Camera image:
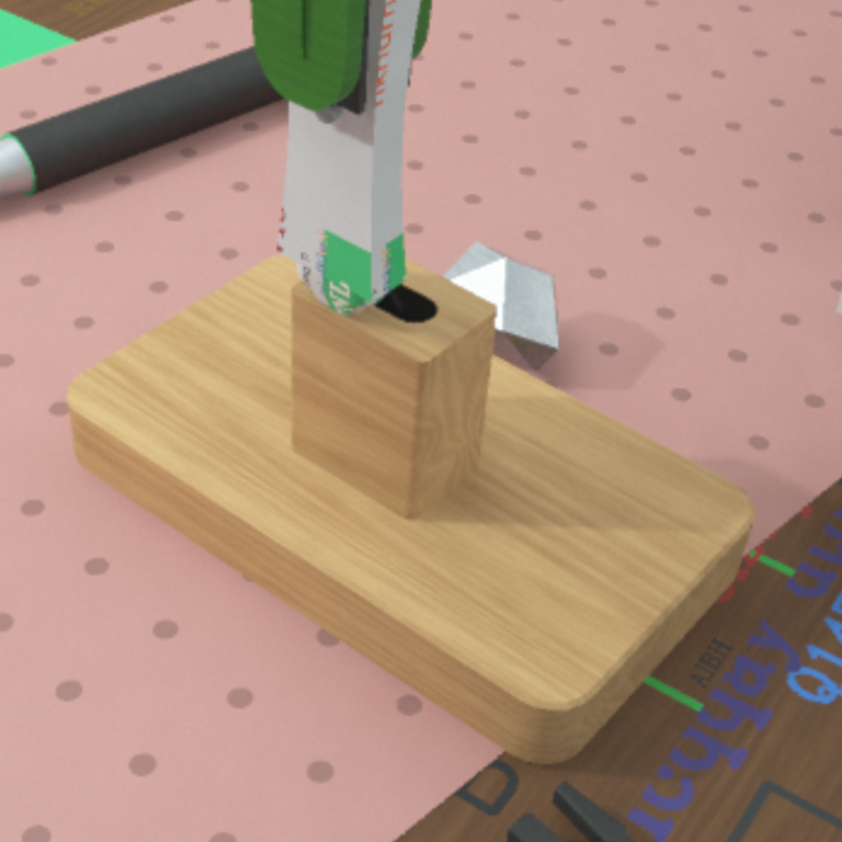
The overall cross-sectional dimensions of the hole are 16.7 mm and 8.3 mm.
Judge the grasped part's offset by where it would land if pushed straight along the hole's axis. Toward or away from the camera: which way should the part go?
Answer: Away from the camera
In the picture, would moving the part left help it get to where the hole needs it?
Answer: No
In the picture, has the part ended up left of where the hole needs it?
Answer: Yes
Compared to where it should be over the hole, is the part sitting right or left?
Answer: left
